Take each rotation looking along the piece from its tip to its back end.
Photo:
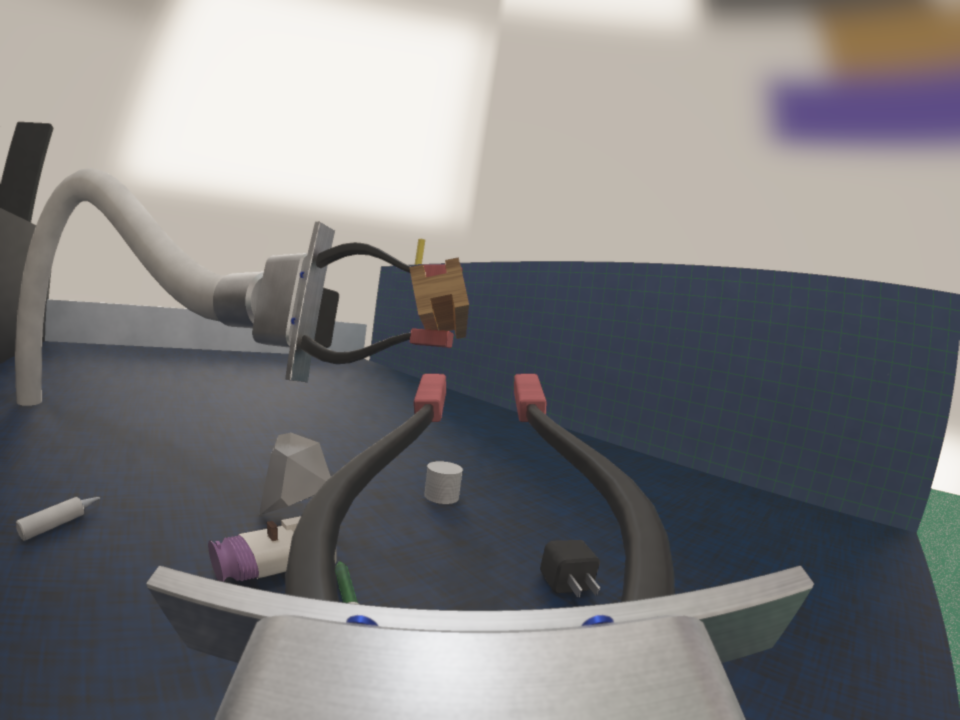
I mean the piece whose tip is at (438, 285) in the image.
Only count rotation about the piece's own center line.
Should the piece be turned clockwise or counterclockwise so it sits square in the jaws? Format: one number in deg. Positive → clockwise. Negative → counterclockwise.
20
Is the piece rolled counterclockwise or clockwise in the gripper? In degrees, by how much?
20° counterclockwise
